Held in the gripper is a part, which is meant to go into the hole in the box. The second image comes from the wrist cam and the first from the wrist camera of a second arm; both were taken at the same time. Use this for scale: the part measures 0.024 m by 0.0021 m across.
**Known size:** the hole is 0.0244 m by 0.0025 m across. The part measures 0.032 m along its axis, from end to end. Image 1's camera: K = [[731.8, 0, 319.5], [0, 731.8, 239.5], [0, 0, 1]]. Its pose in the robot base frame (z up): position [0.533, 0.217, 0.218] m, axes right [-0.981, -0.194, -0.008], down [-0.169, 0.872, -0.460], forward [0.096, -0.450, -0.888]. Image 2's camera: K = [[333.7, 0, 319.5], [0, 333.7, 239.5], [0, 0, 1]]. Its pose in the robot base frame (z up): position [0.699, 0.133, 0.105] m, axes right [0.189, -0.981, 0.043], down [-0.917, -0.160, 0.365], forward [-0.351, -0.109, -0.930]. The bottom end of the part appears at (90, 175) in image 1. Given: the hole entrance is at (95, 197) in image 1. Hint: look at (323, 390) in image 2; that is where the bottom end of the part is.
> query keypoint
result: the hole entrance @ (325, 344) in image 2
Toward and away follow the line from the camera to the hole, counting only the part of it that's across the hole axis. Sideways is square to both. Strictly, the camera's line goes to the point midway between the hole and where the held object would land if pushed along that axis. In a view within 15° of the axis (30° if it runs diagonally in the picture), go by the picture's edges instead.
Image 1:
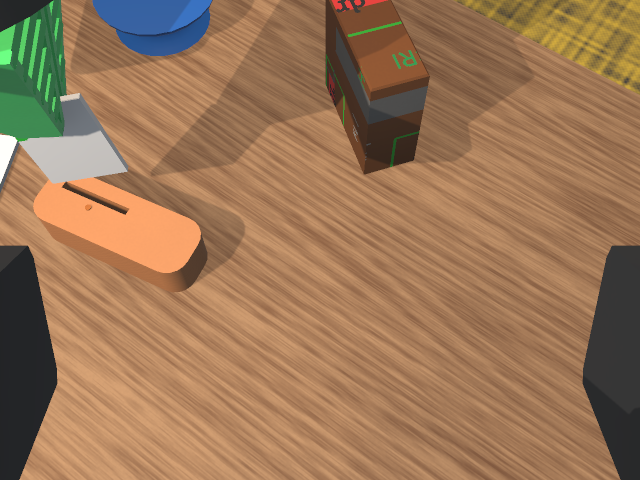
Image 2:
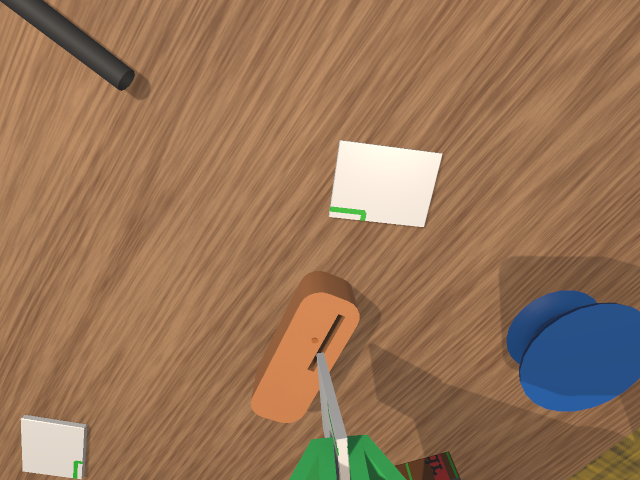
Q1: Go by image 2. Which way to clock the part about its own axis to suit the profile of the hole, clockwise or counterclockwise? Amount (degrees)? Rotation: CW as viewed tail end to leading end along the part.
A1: 29 deg clockwise
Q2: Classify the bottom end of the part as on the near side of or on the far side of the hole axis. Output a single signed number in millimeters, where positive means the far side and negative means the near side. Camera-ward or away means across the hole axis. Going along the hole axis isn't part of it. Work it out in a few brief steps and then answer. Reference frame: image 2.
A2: Image 2: leading end at (323, 390), hole at (325, 344)
Image 1: leading end at (90, 175), hole at (95, 197)
Let g be the gap along the axis, d the offset away from image 2's camera, and s the offset to the right in image 2
s ≈ -1.9 mm
In image 2 it looks 12.7 mm out along the axis: 0.63 g + 0.78 d + 0.01 s = 12.7
In image 1 it looks 6.6 mm out along the axis: 0.57 g - 0.38 d + 0.72 s = 6.6
Solving: g = 16.2 mm, d = 3.3 mm
So: 3.3
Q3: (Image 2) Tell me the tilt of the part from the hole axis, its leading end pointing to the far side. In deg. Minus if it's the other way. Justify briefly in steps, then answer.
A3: If it were straight, the part would be seen about 46° from end-on
It's seen about 36° from end-on
Its tail end leans 46 - 36 = 10° to the near side, so its leading end points to the far side
So: 10
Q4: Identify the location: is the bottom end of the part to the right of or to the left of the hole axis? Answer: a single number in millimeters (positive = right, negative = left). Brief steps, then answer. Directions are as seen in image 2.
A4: Leading end at (323, 390), hole at (325, 344)
Gap along the axis ≈ 16.1 mm
Pushed straight in, it lands at (320, 352)
Its miss has a component of 5.7 px left
Scale that way ≈ 3.0 px/mm
Offset = 5.7 / 3.0 = 1.9 mm
So: -1.9
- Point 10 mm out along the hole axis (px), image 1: (86, 181)
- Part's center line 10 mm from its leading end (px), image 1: (75, 154)
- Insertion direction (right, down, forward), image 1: [0.01, 0.46, 0.89]
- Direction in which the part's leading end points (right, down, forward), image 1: [0.19, 0.53, 0.83]
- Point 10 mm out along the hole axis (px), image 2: (327, 365)
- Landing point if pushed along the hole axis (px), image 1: (105, 202)
